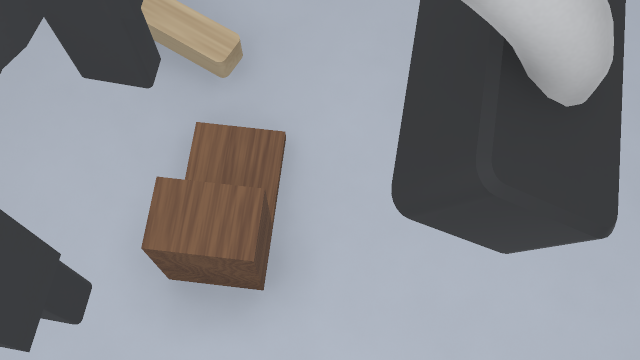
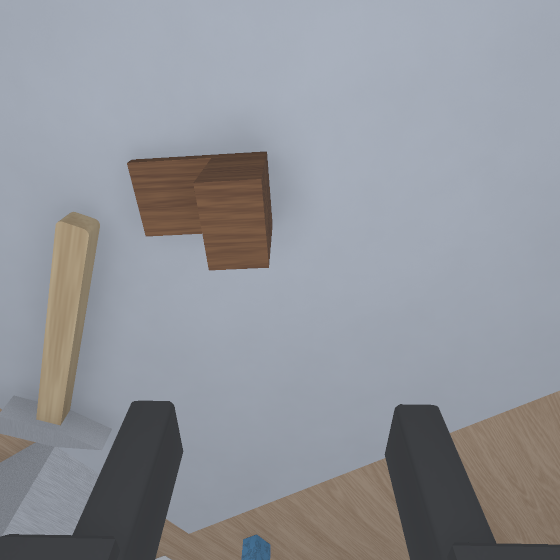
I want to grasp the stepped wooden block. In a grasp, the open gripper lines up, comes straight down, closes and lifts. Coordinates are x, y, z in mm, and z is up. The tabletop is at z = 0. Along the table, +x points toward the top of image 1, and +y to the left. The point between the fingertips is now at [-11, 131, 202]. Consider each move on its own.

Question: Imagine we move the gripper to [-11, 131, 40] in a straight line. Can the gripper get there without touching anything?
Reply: No.

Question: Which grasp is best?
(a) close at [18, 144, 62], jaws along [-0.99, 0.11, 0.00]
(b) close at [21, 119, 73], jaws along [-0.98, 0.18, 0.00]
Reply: (a)

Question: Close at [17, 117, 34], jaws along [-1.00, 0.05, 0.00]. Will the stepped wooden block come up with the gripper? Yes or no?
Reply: Yes
